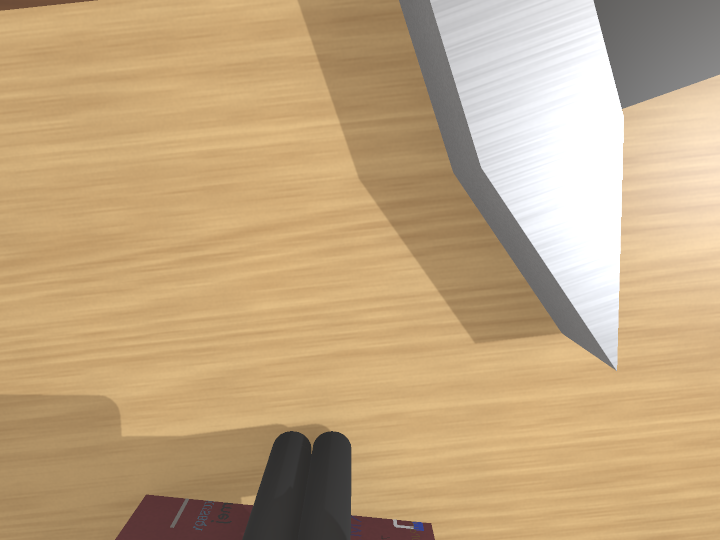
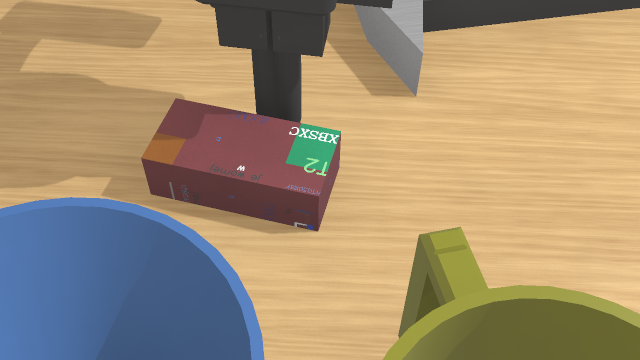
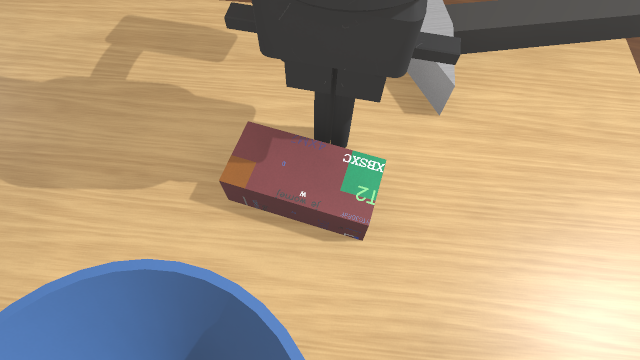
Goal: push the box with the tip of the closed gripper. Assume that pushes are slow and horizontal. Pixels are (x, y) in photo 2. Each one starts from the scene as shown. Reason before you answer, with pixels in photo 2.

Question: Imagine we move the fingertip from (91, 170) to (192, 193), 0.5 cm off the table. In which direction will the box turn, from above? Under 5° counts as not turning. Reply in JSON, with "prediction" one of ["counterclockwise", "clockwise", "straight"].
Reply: Center of mass: (244, 163)
Looking along the push, its line passes 1.7 cm right of the center of mass.
Pushing on the right turns it counterclockwise.
Answer: {"prediction": "counterclockwise"}

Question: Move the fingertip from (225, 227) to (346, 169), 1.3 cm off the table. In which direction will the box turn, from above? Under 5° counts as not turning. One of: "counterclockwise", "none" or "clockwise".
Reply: Center of mass: (244, 163)
Looking along the push, its line passes 2.7 cm right of the center of mass.
Pushing on the right turns it counterclockwise.
Answer: counterclockwise

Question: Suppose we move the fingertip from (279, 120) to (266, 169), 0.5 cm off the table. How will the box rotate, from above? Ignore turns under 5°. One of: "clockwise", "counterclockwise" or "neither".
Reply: Center of mass: (244, 163)
Looking along the push, its line passes 0.8 cm left of the center of mass.
Pushing on the left turns it clockwise.
Answer: clockwise
